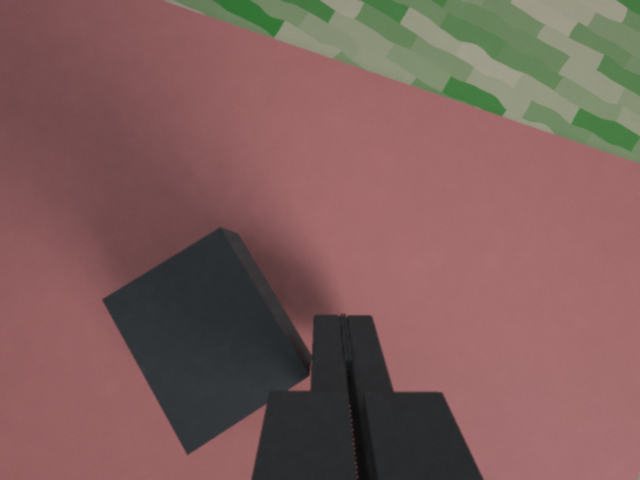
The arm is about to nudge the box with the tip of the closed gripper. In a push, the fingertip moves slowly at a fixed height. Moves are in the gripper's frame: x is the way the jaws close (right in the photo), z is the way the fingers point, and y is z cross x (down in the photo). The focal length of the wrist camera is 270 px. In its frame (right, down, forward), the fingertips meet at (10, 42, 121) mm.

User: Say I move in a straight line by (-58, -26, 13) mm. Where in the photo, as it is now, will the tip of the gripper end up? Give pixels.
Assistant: (216, 267)

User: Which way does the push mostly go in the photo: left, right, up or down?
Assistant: left

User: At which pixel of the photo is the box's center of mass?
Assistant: (216, 329)

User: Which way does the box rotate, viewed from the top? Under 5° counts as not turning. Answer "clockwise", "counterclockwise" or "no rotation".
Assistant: counterclockwise
